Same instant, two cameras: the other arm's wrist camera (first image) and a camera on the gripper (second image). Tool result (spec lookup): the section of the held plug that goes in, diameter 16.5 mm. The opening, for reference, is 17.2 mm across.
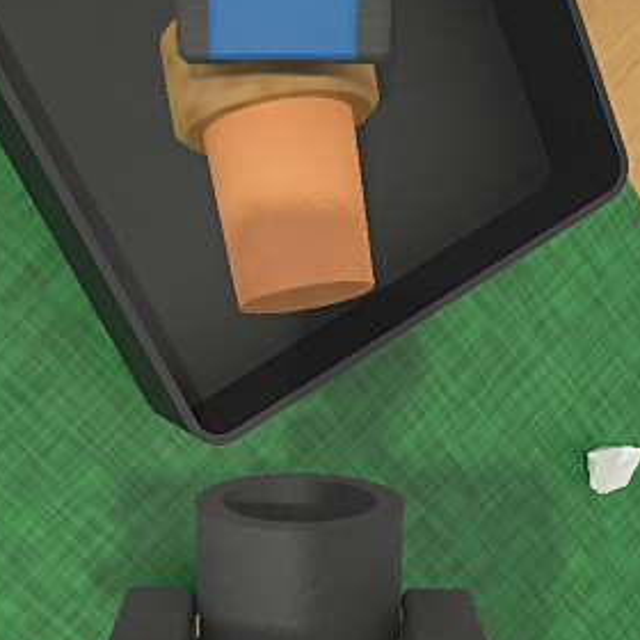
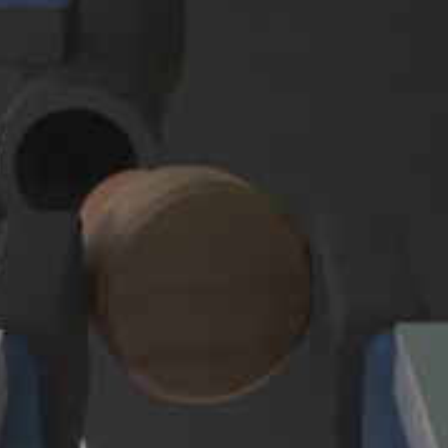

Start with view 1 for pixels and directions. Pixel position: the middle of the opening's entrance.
[299, 499]

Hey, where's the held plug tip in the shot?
[306, 297]

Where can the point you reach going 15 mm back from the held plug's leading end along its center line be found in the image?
[284, 164]

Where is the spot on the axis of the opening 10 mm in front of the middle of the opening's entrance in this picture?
[300, 410]

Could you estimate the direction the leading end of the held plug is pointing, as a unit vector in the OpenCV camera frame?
[0.17, 0.99, 0.03]

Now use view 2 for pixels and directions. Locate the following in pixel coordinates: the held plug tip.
[137, 231]

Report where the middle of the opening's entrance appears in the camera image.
[75, 168]

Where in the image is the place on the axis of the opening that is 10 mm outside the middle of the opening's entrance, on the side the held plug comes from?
[69, 195]

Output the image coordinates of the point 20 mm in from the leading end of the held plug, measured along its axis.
[182, 270]

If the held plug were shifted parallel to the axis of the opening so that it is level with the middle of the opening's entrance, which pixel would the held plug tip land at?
[142, 171]

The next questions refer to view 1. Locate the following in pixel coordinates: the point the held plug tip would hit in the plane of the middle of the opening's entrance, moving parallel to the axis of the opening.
[305, 478]

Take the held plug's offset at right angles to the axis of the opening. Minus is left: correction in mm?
-0.6 mm

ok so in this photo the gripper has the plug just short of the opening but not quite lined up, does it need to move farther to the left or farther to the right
farther to the left

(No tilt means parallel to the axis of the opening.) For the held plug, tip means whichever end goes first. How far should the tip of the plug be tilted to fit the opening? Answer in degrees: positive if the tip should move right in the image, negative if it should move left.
-10.0°

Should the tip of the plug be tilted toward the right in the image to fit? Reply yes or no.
no

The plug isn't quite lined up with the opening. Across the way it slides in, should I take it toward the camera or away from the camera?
toward

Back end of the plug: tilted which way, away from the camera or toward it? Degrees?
Away from the camera, 16.4°

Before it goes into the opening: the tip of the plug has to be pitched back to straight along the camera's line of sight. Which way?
Away from the lens
